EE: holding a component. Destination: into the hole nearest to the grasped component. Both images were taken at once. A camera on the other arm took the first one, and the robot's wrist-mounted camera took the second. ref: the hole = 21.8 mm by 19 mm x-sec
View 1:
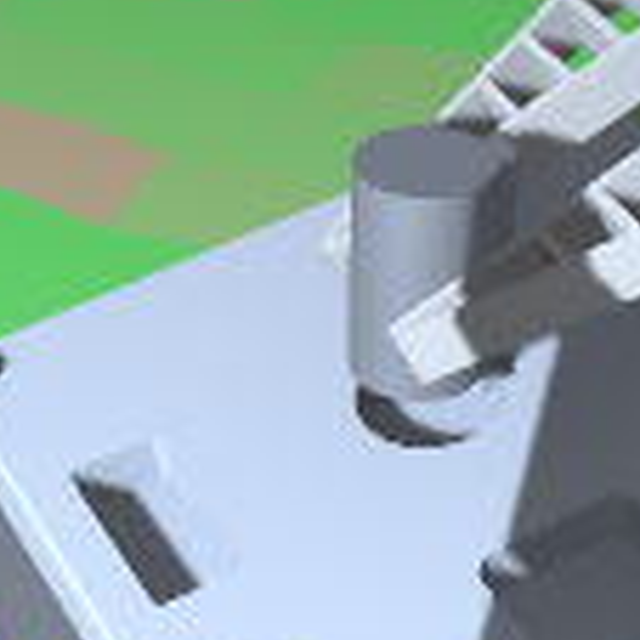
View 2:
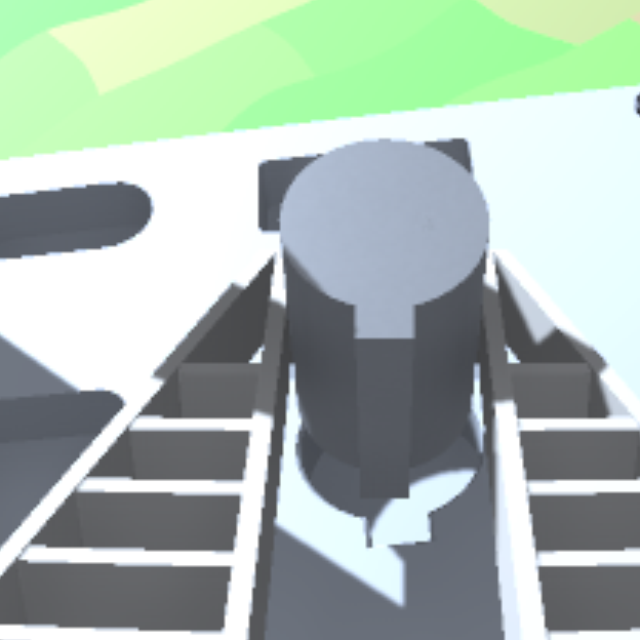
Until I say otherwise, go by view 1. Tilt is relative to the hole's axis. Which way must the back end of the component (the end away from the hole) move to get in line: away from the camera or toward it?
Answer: Toward it
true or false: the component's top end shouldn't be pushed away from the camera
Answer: true
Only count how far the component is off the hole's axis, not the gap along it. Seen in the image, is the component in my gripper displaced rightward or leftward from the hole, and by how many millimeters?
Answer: Leftward, 1.2 mm
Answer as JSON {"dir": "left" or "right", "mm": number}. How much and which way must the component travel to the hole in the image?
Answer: {"dir": "right", "mm": 1.2}
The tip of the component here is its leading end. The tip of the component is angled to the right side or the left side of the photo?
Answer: It is angled to the left side.
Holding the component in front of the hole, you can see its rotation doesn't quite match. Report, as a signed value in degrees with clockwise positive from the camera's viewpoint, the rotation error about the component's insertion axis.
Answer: +5 degrees
